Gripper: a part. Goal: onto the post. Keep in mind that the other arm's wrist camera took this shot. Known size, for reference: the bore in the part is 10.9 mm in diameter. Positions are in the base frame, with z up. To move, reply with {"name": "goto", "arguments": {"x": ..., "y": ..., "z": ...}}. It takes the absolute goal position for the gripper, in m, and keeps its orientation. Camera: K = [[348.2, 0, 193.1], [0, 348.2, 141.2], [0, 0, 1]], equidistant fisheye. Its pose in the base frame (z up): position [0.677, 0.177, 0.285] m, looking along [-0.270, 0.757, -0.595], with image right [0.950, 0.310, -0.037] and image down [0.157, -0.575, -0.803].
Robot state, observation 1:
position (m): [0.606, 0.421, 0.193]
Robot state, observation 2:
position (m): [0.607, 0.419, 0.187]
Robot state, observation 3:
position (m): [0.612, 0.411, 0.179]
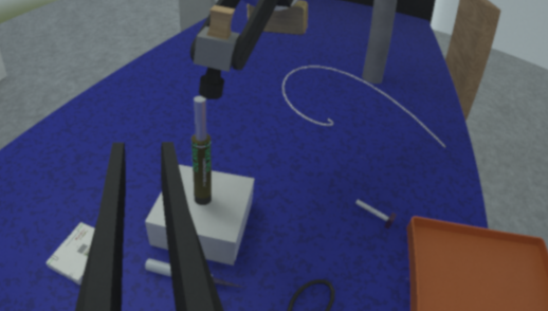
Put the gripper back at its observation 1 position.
{"name": "goto", "arguments": {"x": 0.606, "y": 0.421, "z": 0.193}}
